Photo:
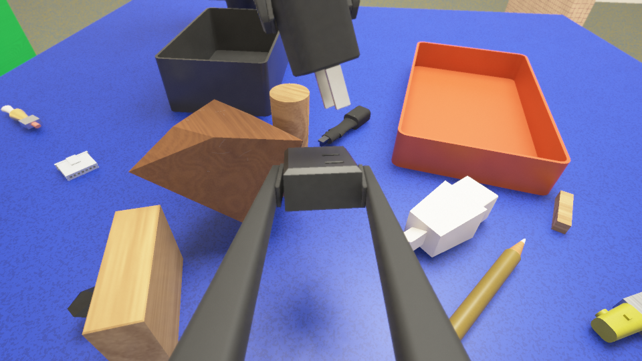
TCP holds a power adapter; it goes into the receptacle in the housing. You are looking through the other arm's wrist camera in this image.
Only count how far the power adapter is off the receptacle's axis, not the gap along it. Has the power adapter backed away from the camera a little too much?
Yes

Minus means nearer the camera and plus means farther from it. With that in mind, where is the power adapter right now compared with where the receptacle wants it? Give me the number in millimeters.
+3.1 mm

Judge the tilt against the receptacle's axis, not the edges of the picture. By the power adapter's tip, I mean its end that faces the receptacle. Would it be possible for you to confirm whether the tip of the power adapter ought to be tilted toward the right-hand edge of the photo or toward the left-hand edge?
It ought to be tilted toward the left-hand edge.

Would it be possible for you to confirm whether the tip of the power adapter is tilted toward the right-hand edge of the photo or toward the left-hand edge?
It is tilted toward the right-hand edge.

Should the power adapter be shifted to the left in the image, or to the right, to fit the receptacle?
It should be shifted to the left.

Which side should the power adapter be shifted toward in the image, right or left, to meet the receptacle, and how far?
Left, 2.1 mm
